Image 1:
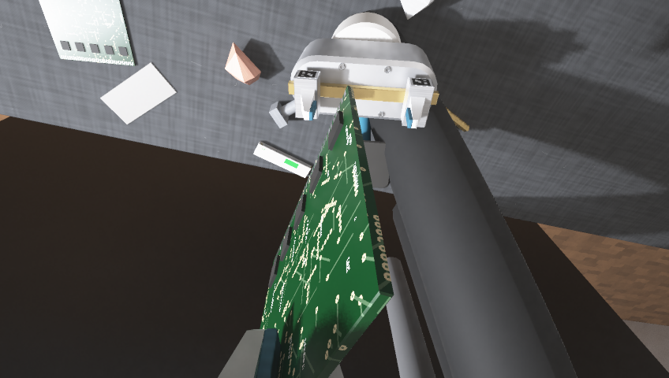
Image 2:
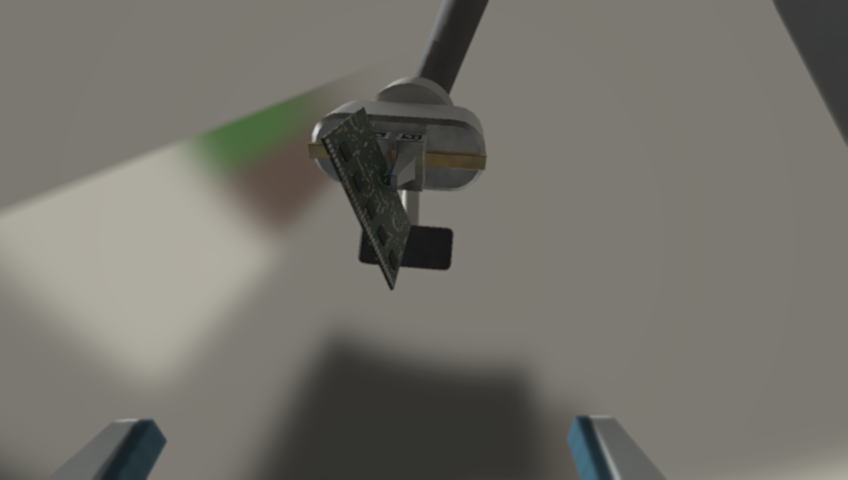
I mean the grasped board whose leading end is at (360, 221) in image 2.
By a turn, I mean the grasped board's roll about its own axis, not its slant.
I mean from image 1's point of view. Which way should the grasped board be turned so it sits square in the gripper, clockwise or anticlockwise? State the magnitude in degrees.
Anticlockwise, 22°
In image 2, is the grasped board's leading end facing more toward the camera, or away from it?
Toward
